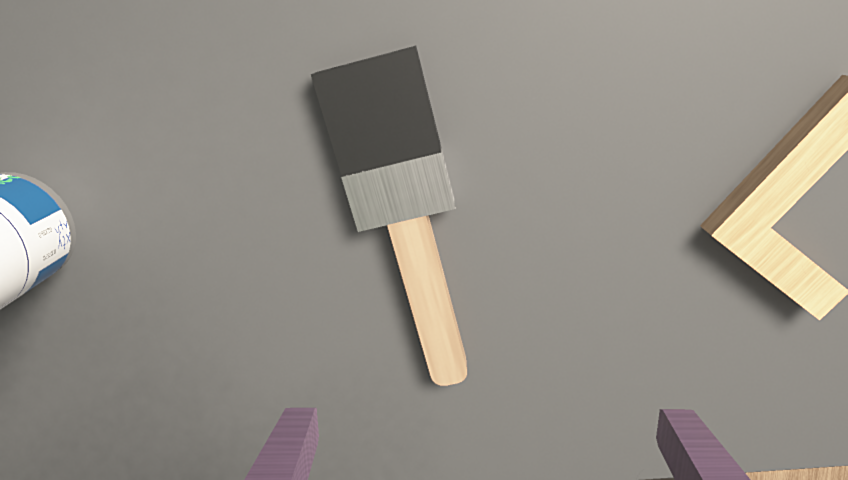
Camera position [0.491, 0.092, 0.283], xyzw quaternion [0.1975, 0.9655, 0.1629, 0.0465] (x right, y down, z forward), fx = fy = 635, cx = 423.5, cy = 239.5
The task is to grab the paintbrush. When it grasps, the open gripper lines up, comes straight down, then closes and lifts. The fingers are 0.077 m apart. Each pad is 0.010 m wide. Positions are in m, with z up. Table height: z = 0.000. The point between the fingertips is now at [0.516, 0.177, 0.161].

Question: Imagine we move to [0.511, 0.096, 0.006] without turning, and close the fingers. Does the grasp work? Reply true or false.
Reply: false

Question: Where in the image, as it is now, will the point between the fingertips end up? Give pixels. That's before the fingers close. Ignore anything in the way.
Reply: [401, 45]

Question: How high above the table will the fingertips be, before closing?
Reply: 0.006 m

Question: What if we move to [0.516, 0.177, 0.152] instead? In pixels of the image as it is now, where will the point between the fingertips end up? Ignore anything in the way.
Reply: [484, 401]
